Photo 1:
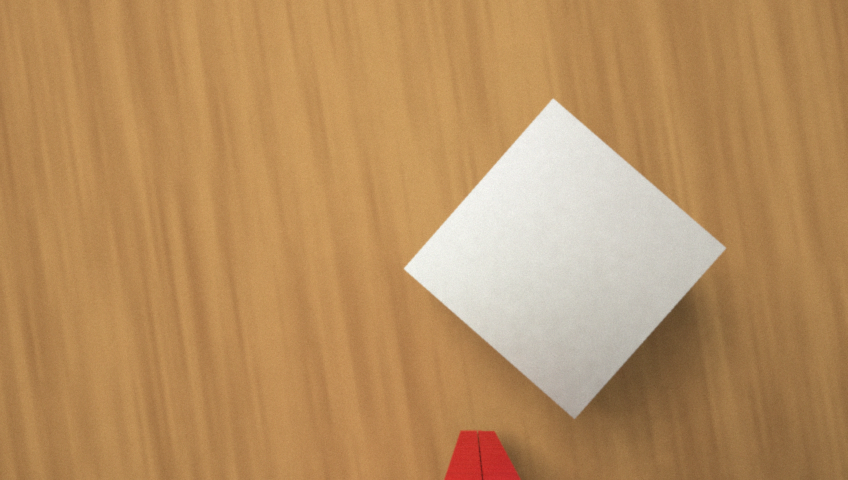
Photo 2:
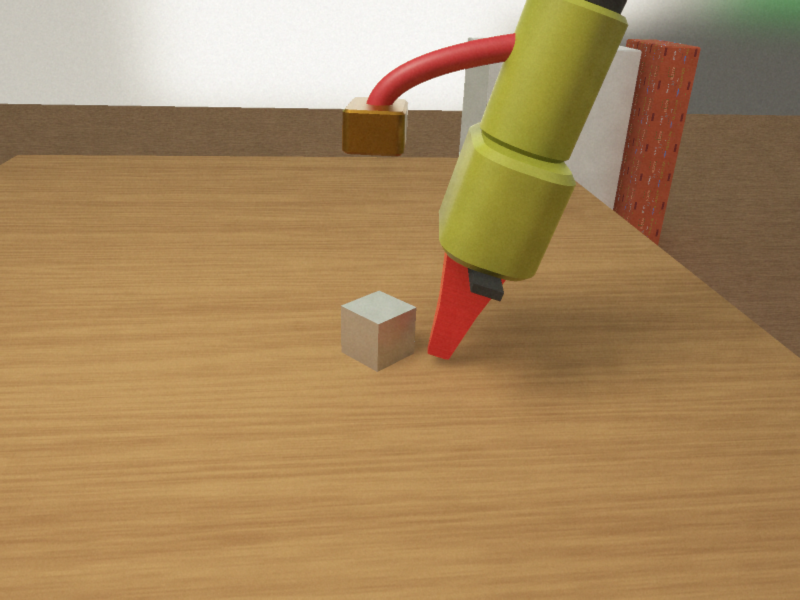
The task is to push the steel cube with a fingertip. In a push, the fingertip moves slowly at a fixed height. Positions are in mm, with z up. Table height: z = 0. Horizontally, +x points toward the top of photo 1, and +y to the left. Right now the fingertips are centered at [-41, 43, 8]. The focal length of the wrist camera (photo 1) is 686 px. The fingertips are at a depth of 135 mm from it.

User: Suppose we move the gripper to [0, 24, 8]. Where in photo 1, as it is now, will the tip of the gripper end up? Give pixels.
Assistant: [575, 251]

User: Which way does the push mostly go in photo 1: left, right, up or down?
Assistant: up

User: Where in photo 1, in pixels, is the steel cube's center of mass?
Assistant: [547, 256]

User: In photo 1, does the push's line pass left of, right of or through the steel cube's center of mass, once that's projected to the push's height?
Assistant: Right of it

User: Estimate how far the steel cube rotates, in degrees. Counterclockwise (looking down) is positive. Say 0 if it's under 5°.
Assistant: 35

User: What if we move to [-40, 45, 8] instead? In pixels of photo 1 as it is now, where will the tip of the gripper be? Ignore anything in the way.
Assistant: [468, 457]

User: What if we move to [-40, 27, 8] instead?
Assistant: [558, 458]
